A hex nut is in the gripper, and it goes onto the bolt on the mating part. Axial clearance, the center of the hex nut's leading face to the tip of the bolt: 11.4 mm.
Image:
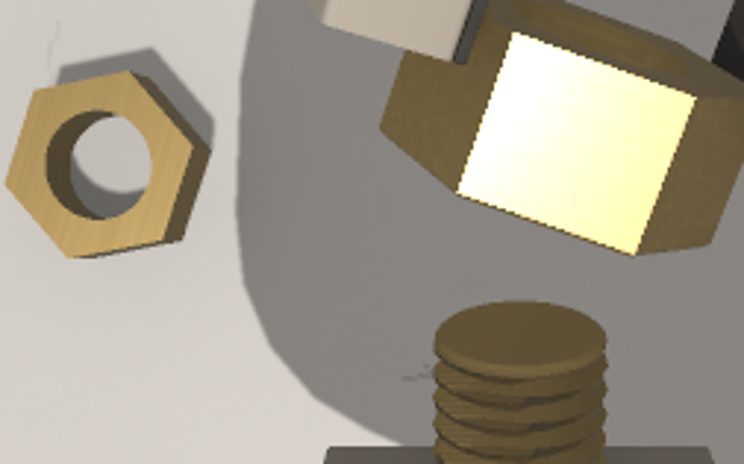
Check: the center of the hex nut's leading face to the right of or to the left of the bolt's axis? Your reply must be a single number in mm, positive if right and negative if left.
1.4
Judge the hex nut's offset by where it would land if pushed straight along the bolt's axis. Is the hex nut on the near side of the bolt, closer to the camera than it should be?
Yes
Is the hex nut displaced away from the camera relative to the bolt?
No
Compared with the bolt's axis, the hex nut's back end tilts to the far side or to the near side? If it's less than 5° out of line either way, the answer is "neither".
Far side
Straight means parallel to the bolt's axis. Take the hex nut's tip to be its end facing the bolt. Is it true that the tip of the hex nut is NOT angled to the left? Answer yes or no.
no
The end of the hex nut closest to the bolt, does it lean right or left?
It leans left.
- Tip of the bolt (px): [520, 332]
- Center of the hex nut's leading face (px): [544, 190]
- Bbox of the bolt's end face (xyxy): [434, 299, 606, 367]
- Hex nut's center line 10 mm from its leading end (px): [599, 40]
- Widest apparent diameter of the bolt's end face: 171 px
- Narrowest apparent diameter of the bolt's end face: 68 px
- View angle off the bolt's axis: 67°
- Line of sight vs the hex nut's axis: 78°
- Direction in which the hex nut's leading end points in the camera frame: [-0.33, 0.88, 0.34]
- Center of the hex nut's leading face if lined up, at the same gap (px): [522, 170]
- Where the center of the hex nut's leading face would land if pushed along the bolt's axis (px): [541, 356]
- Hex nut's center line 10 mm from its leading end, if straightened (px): [546, 35]
